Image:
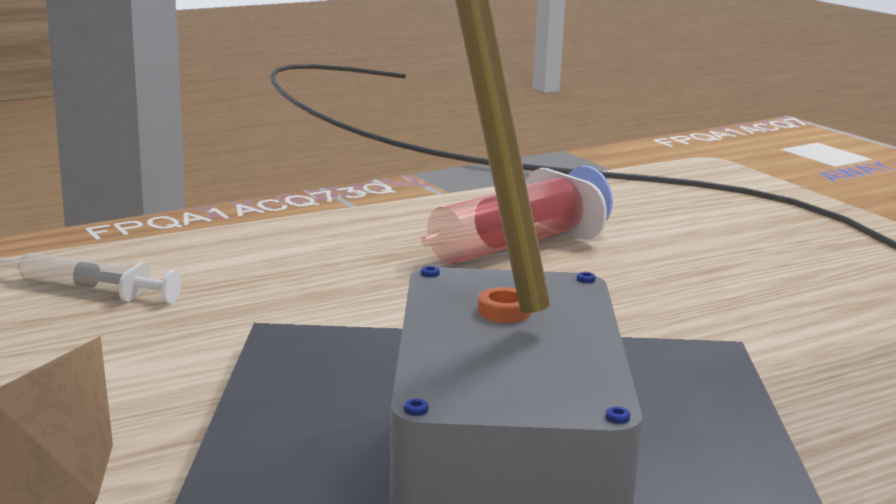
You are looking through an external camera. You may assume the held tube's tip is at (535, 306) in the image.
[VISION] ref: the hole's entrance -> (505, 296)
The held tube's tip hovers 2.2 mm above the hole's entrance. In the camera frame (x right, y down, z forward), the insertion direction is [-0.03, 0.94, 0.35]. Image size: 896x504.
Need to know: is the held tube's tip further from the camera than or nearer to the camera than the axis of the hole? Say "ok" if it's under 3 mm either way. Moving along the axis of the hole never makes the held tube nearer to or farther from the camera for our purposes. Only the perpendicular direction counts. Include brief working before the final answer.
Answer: Tip at (535, 306), hole at (505, 296)
Gap along the axis ≈ 2.2 mm
Pushed straight in, it lands at (534, 314)
Its miss has a component of 15.9 px nearer to the camera
Scale that way ≈ 1.53 px/mm
Offset = 15.9 / 1.53 = 10.4 mm
So: Nearer
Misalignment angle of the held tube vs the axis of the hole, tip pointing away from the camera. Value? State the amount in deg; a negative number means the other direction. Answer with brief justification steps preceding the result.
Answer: If it were straight, the held tube would be seen about 67° from end-on
It's seen about 68° from end-on
Its top leans 68 - 67 = 1° further from the camera, so its tip points nearer to the camera
So: -1
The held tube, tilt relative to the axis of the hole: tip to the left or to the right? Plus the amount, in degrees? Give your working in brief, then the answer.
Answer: Tip at (535, 306)
50 mm back along its center line: (495, 112)
If it were straight, that would be at (547, 108)
The difference has a component of 51.7 px to the left
At about 4.28 px/mm, that's 51.7 / 4.28 = 12.1 mm
Its top leans asin(12.1 / 50) = 14° that way, so its tip points to the right
So: 14° right
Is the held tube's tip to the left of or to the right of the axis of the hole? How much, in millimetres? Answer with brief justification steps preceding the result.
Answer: Tip at (535, 306), hole at (505, 296)
Gap along the axis ≈ 2.2 mm
Pushed straight in, it lands at (534, 314)
Its miss has a component of 30.5 px to the right
Scale that way ≈ 3.97 px/mm
Offset = 30.5 / 3.97 = 7.7 mm
So: 7.7 mm right
